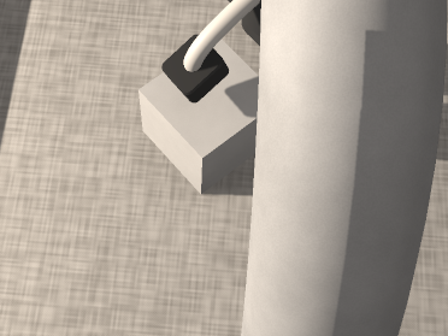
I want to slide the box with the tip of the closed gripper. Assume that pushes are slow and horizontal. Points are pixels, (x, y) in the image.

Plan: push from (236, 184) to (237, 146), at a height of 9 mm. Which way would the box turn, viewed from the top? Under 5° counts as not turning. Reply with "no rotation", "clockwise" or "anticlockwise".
anticlockwise
